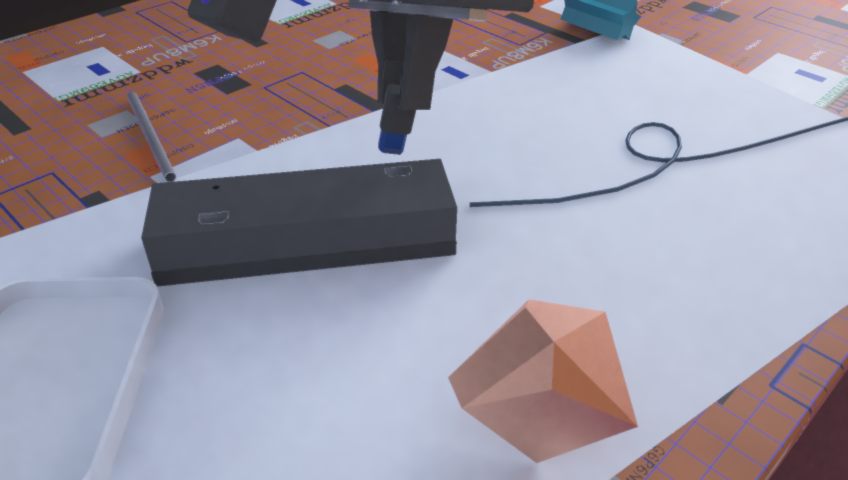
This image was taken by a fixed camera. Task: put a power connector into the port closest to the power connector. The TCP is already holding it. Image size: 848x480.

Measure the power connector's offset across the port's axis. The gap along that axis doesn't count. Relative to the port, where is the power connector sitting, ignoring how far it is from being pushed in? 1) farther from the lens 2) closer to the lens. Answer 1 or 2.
1

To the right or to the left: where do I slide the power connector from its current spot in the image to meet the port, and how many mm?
To the right, 4.5 mm

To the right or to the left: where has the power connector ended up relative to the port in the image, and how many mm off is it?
To the left, 4.5 mm

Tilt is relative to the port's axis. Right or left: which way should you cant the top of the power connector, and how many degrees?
Left, 11.4 degrees
